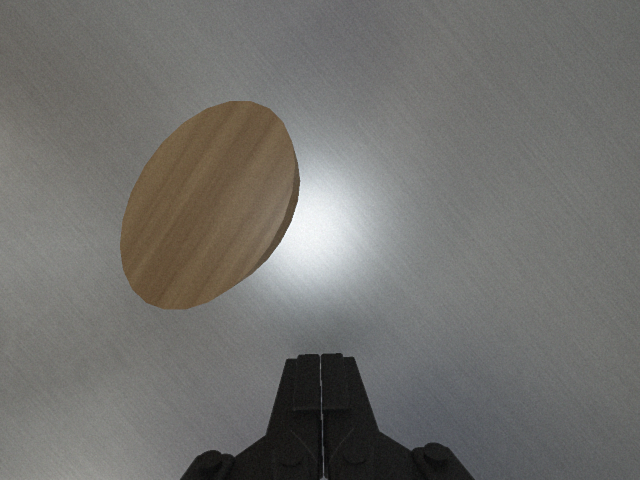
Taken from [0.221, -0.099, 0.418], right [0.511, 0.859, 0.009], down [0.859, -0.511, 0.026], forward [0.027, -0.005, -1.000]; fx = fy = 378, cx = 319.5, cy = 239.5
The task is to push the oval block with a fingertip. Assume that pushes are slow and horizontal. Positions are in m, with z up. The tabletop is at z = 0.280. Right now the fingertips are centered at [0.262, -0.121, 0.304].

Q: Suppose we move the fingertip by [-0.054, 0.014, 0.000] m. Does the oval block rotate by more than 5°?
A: Yes

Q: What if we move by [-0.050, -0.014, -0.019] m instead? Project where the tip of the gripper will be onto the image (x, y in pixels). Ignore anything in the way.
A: [212, 262]
